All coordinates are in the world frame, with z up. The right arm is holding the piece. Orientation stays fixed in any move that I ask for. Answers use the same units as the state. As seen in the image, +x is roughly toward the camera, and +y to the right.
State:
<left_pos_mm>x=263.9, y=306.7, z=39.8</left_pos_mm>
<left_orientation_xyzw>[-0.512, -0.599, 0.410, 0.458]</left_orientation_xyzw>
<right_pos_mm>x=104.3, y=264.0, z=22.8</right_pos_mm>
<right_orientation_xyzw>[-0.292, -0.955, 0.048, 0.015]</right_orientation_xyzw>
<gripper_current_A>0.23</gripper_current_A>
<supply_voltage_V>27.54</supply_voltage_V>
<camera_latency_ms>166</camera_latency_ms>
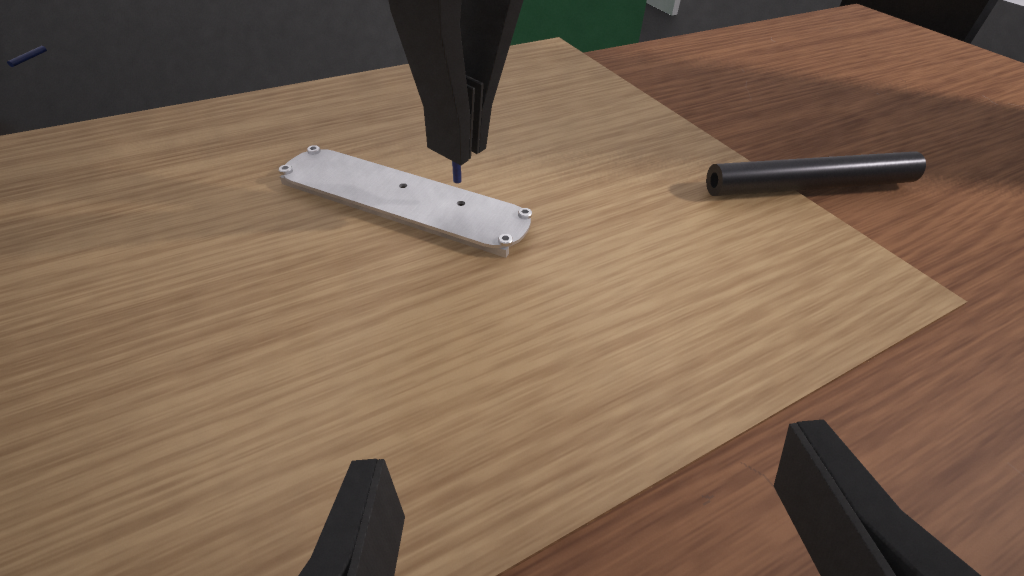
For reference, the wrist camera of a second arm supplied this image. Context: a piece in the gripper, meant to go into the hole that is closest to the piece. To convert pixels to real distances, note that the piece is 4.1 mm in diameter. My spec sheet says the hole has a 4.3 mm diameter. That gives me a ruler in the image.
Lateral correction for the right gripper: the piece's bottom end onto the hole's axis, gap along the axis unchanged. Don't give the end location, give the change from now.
x=-0.5, y=1.0, z=0.0
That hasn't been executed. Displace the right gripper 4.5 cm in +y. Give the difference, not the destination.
x=0.0, y=45.0, z=0.0
